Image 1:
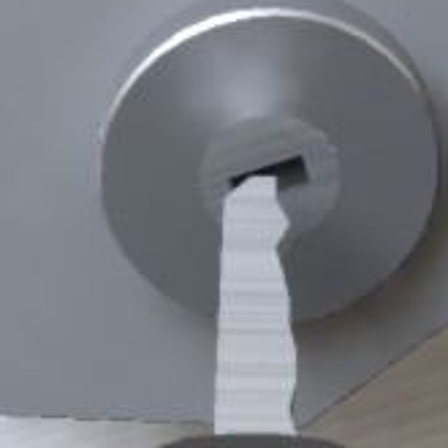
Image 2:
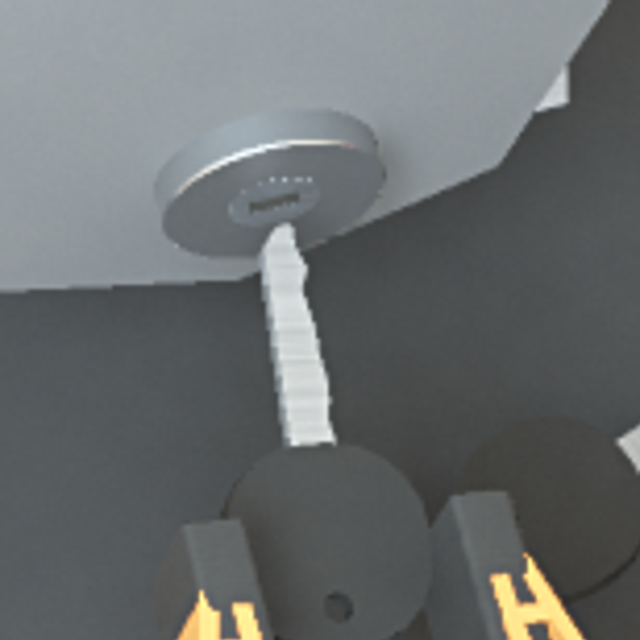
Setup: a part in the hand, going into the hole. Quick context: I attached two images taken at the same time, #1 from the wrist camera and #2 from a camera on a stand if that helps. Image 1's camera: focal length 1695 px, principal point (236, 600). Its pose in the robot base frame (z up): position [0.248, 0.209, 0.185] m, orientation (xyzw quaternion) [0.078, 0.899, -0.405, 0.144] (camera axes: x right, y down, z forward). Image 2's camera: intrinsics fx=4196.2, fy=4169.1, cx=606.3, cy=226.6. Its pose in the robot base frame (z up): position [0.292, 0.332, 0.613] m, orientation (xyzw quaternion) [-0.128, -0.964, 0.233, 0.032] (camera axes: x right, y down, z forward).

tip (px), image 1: (263, 188)
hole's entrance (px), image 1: (269, 180)
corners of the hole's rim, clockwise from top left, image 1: (228, 178), (301, 154), (310, 182), (238, 205)
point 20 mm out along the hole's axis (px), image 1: (278, 297)
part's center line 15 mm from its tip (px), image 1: (260, 308)
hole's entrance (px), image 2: (274, 202)
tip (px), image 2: (281, 229)
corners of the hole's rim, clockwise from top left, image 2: (248, 203), (298, 191), (300, 201), (250, 213)
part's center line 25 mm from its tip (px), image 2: (306, 408)
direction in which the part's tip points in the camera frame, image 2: [-0.15, -0.94, 0.29]
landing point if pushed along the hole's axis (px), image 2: (272, 195)
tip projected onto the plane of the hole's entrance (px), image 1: (261, 159)
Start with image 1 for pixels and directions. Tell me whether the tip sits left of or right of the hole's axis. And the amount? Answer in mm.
0.6 mm left
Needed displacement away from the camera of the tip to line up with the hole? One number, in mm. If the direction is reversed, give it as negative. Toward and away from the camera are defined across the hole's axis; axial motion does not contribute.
2.0
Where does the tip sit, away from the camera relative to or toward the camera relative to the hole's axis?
toward
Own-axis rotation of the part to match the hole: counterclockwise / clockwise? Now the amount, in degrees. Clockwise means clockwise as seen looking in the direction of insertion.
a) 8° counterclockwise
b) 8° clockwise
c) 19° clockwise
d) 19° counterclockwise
d
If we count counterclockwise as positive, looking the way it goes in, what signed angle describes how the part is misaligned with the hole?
-19°
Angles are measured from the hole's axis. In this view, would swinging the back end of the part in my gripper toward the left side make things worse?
Yes
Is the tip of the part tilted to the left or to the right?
The tip is tilted to the right.
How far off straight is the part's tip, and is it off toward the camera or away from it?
11°, toward the camera
